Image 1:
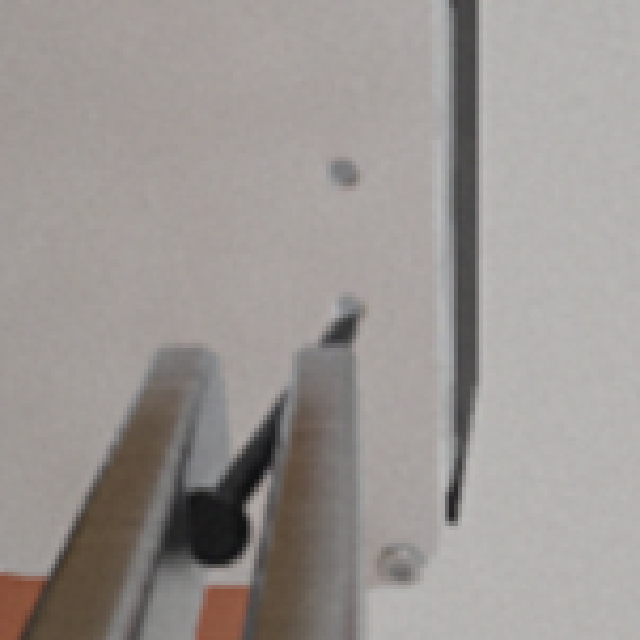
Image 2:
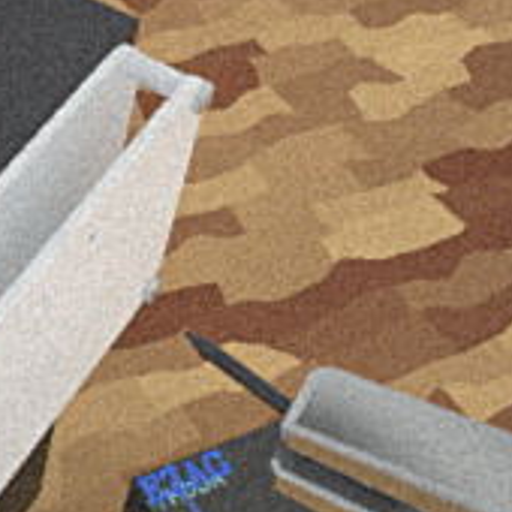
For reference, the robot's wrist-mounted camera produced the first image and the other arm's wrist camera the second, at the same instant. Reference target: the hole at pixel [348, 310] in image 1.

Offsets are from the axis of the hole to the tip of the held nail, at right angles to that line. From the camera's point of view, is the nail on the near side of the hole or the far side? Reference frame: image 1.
The near side.

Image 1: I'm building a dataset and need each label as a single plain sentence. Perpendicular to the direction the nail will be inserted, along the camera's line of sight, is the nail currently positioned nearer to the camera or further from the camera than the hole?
It is positioned nearer to the camera.

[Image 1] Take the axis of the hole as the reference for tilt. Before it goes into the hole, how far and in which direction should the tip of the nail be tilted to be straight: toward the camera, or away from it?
2° toward the camera

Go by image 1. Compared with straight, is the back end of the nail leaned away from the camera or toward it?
Toward the camera

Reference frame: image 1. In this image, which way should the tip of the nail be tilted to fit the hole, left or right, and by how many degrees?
Left, 9 degrees

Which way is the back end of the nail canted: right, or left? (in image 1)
It's canted left.

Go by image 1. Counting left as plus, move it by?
0.9 mm

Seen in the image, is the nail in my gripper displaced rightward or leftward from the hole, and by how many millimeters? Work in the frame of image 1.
Rightward, 0.9 mm

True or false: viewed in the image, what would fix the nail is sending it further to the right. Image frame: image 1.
False
